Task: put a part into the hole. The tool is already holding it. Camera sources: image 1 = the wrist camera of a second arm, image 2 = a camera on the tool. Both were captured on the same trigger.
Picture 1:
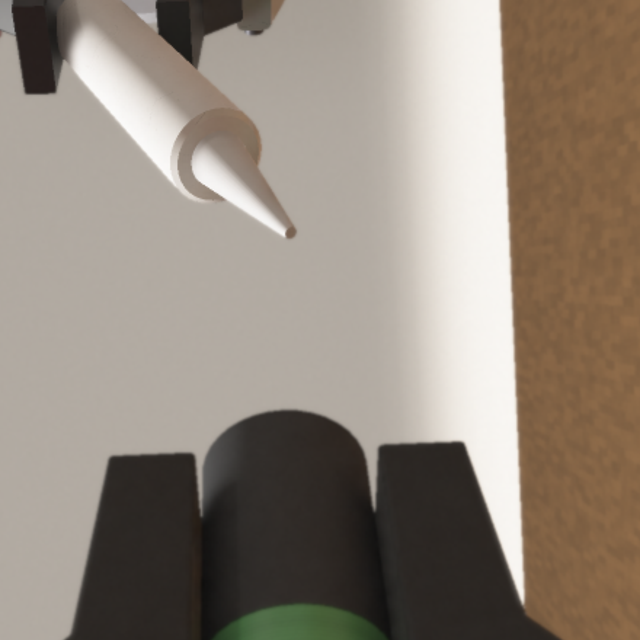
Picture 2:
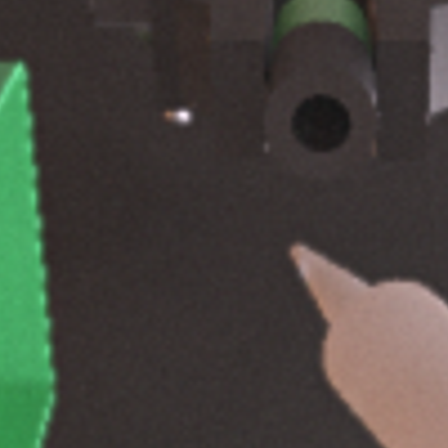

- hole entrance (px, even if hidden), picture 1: [284, 474]
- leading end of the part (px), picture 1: [290, 232]
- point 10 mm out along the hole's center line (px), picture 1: [281, 422]
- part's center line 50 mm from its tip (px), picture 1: [176, 115]
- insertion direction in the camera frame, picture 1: [0.02, 0.68, -0.74]
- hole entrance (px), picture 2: [321, 124]
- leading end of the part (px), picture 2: [297, 250]
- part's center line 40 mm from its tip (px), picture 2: [418, 377]
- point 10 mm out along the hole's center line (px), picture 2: [321, 142]
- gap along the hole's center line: 57 mm
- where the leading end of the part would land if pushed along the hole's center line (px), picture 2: [302, 123]
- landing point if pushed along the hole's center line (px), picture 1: [312, 472]
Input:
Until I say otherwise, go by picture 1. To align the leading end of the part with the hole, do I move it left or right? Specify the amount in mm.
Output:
left, 3 mm
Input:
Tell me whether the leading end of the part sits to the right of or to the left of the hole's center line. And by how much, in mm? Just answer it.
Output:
right, 3 mm
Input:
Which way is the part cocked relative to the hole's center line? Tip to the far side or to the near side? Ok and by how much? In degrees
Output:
0°
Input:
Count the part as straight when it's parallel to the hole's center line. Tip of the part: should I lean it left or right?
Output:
Left.
